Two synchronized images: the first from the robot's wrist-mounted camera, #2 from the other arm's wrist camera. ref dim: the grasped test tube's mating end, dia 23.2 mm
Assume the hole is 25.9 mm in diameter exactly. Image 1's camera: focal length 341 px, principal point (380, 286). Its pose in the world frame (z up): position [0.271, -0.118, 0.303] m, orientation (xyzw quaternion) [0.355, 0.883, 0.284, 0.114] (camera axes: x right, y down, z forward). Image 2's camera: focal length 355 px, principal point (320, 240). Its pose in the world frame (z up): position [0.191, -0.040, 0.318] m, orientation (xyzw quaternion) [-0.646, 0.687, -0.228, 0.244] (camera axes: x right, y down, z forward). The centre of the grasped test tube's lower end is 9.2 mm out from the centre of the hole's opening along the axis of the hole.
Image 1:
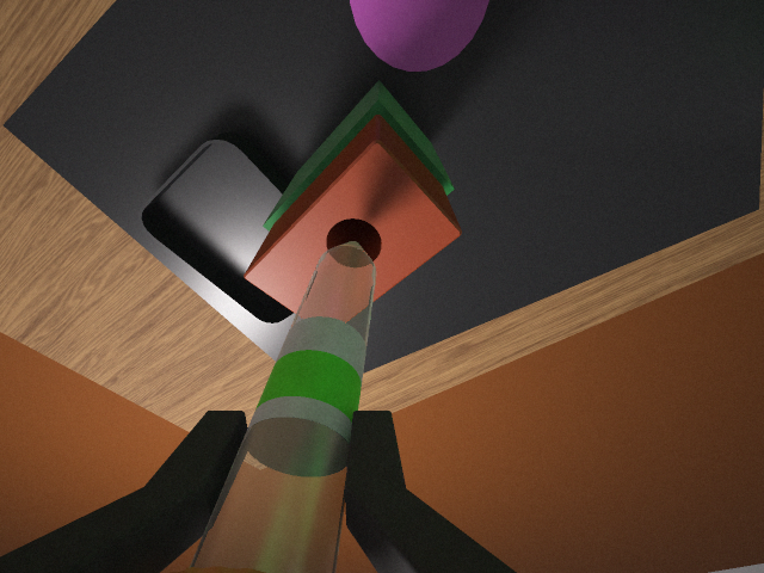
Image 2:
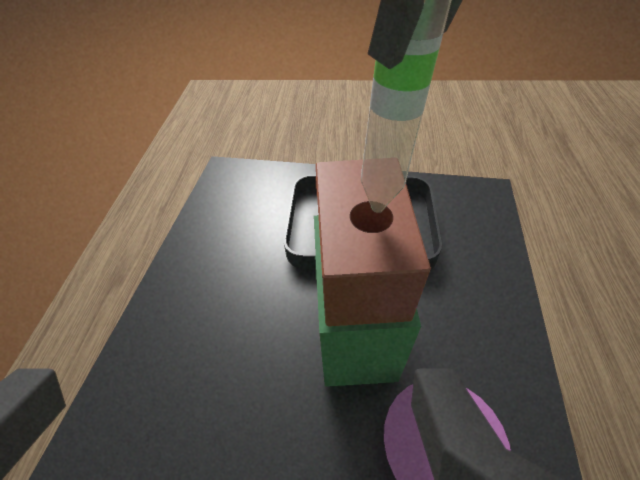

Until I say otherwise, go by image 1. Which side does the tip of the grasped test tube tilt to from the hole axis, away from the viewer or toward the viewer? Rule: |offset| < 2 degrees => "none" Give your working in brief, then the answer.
If it were straight, the grasped test tube would be seen about 29° from end-on
It's seen about 29° from end-on
Its tail end leans 29 - 29 = 0°
Answer: none

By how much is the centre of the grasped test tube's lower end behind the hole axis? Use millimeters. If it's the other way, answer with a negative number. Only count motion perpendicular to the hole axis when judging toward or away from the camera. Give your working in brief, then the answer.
Image 1: tip at (353, 246), hole at (354, 244)
Image 2: tip at (377, 209), hole at (371, 216)
Let g be the gap along the axis, d the offset away from image 1's camera, and s the offset to the right in image 1
s ≈ 0.0 mm
In image 1 it looks 1.1 mm out along the axis: 0.48 g + 0.88 d = 1.1
In image 2 it looks 2.9 mm across the axis (right is positive): -0.76 d - 0.65 s = 2.9
Solving: g = 9.3 mm, d = -3.8 mm
Answer: -3.8

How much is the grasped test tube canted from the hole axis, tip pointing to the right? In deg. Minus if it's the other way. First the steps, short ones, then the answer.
Tip at (353, 246)
50 mm back along its center line: (333, 321)
If it were straight, that would be at (343, 323)
The difference has a component of 10.4 px to the left
At about 3.16 px/mm, that's 10.4 / 3.16 = 3.3 mm
Its tail end leans asin(3.3 / 50) = 4° that way, so its tip points to the right
Answer: 4
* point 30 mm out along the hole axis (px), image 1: (349, 281)
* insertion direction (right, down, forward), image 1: [0.00, -0.58, 0.81]
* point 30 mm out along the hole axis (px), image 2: (375, 177)
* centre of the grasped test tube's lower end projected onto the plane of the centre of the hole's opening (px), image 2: (376, 220)
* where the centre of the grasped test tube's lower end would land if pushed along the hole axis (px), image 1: (354, 237)

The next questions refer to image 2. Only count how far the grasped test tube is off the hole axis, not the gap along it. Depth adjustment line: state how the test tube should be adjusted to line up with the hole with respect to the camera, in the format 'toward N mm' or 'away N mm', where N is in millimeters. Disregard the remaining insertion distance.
away 2.4 mm

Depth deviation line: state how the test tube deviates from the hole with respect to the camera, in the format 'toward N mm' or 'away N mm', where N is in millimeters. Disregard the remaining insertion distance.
toward 2.4 mm
